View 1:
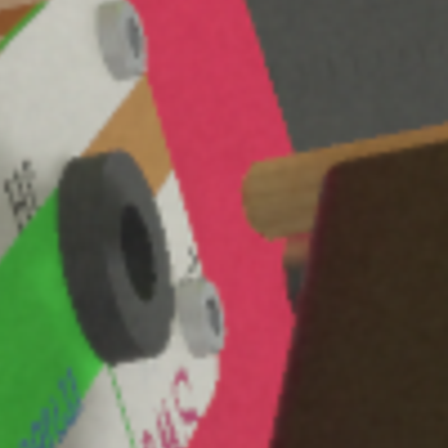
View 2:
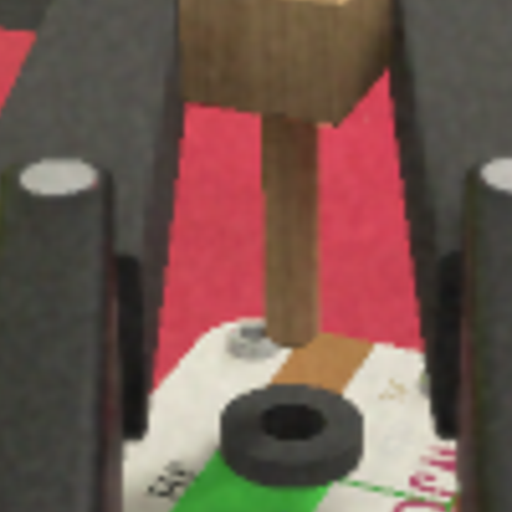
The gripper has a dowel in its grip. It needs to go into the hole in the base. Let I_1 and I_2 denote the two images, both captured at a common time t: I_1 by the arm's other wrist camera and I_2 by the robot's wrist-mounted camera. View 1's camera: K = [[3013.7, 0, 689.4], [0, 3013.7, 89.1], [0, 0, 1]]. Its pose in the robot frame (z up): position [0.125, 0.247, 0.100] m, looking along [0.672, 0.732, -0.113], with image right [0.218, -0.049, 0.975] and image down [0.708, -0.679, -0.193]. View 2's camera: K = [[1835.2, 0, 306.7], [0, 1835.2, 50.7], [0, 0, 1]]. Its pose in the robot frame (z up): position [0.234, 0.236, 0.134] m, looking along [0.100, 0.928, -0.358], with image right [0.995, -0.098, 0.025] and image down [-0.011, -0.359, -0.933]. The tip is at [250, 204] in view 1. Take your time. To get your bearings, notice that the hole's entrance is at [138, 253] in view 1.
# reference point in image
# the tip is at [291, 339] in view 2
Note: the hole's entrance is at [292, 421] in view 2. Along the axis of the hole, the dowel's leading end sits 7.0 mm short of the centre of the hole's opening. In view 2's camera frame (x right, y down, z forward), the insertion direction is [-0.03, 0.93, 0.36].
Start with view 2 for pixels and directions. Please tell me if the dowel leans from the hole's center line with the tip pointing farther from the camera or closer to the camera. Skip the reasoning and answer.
farther
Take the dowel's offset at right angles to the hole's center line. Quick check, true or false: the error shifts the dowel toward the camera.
False
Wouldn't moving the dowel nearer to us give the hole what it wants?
Yes
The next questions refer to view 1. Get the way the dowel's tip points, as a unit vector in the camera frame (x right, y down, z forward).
[-0.97, 0.19, 0.15]
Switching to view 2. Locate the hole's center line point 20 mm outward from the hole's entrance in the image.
[297, 219]
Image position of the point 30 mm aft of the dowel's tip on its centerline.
[290, 27]
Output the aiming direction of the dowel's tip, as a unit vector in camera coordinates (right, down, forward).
[0.00, 0.92, 0.39]
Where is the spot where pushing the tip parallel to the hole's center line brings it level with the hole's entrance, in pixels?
[290, 407]
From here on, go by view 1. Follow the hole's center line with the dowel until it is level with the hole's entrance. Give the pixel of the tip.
[141, 225]
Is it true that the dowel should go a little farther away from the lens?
No
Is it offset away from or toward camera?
Away
